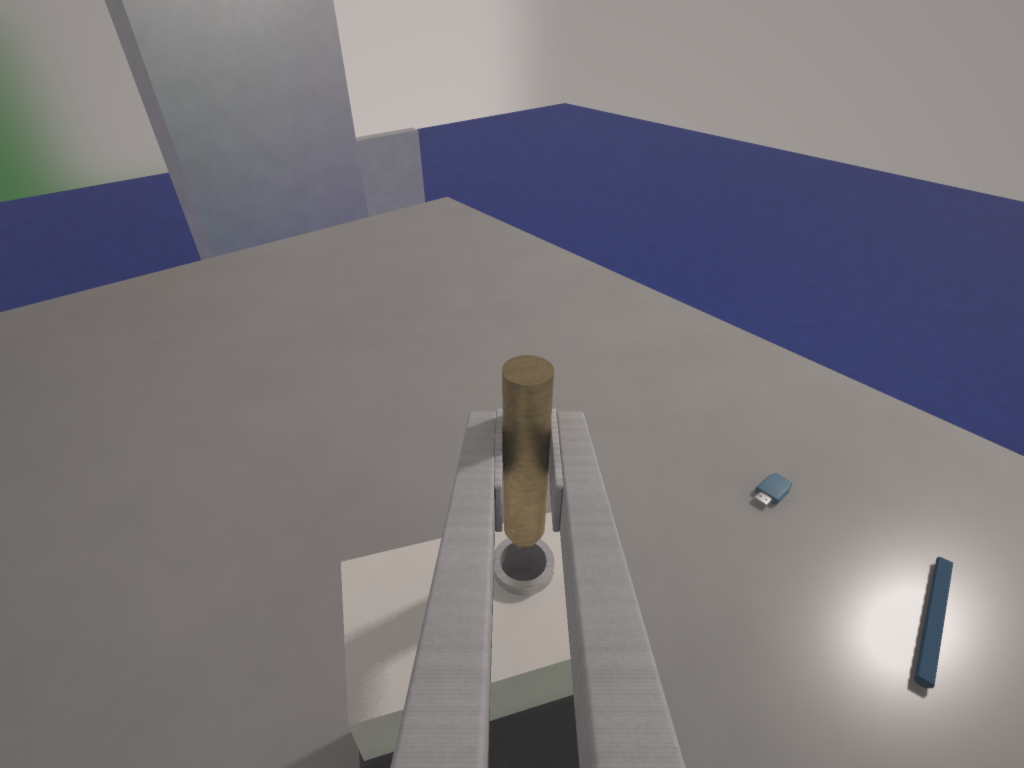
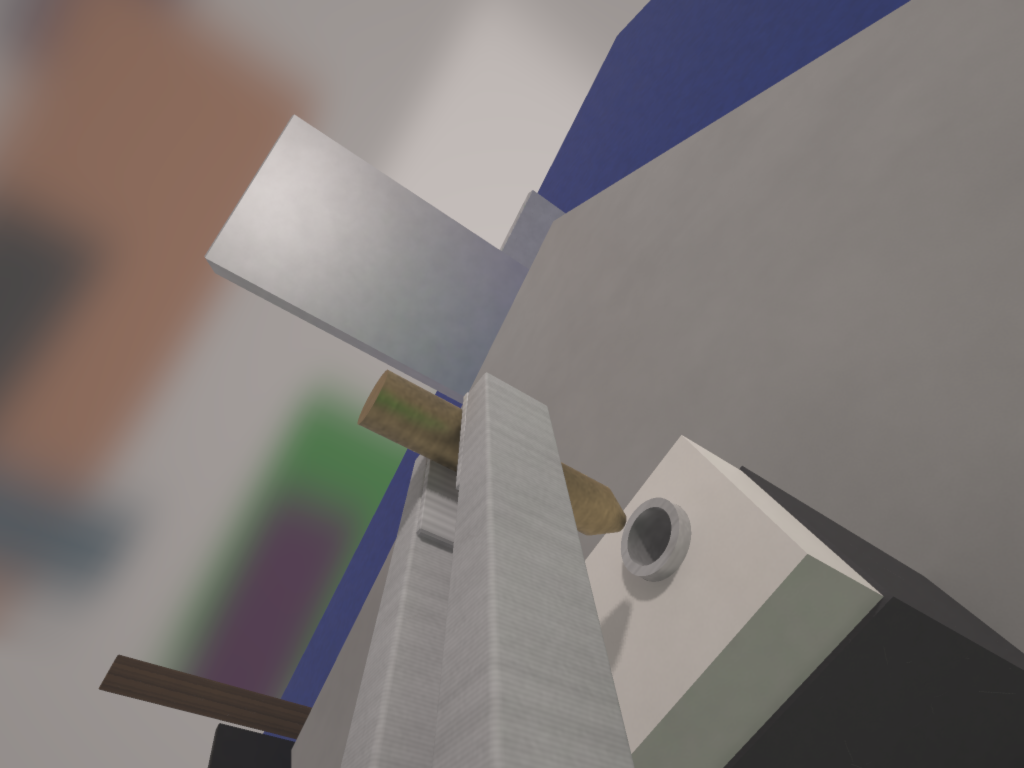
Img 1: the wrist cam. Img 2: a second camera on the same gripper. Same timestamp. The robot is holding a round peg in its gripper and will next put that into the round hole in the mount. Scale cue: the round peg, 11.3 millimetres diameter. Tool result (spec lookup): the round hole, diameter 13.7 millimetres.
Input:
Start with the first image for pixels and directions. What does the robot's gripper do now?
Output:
It's lined up and straight, so push it straight in.
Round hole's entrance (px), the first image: (523, 560)
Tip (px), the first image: (523, 542)
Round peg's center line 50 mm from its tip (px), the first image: (527, 404)
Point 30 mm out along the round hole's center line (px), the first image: (524, 490)
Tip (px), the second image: (619, 522)
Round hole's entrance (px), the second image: (648, 535)
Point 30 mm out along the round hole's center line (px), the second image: (541, 482)
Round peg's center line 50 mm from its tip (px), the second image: (418, 420)
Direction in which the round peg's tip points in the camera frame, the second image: [0.82, 0.47, 0.33]
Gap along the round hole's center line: 8.9 mm
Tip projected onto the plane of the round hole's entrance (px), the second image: (649, 537)
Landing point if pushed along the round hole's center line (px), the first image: (523, 561)
